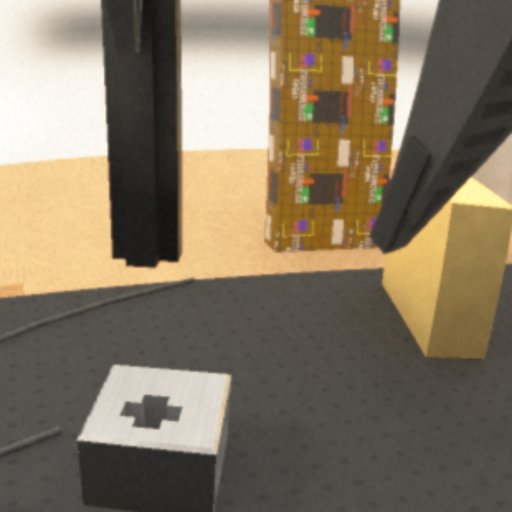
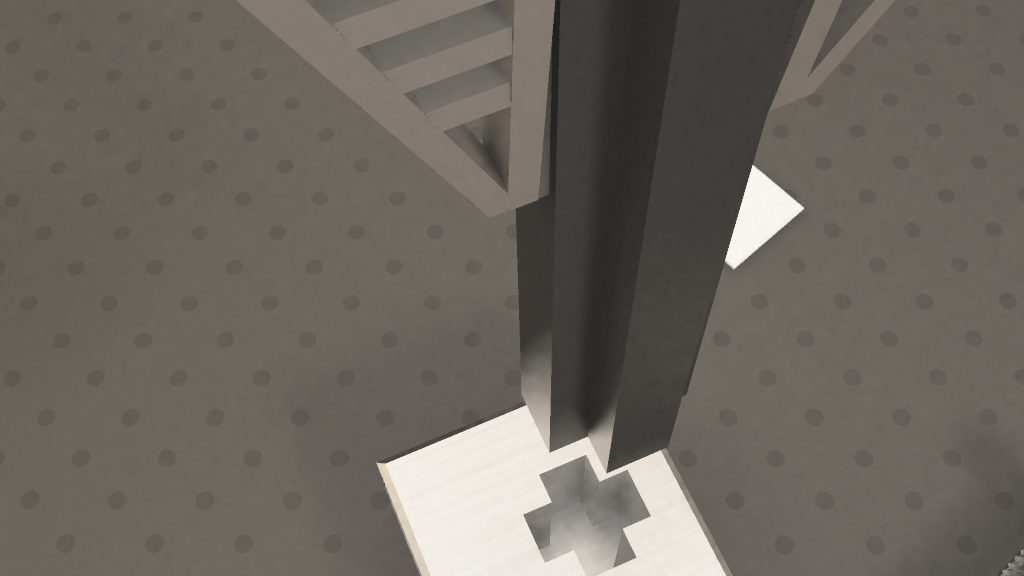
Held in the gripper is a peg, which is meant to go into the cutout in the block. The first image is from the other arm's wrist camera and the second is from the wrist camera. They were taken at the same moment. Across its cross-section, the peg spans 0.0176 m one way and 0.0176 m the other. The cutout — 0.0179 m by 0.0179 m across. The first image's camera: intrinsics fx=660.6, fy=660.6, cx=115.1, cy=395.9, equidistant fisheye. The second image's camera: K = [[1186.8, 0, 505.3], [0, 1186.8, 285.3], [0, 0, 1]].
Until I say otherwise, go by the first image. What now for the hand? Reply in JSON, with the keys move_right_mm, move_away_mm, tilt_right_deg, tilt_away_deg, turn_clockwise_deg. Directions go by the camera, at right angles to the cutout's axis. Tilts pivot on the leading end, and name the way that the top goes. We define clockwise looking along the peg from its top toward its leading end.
{"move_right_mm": 0.1, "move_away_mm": 0.0, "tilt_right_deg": 0, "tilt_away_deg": 0, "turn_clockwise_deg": 0}
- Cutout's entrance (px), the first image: (151, 411)
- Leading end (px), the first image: (147, 255)
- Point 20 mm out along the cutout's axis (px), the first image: (150, 353)
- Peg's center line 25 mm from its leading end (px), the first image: (145, 163)
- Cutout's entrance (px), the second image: (586, 515)
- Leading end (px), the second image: (603, 394)
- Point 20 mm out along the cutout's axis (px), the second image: (592, 474)
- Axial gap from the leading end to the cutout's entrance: 49.5 mm
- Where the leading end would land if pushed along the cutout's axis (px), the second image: (587, 515)
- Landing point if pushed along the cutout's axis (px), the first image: (151, 411)
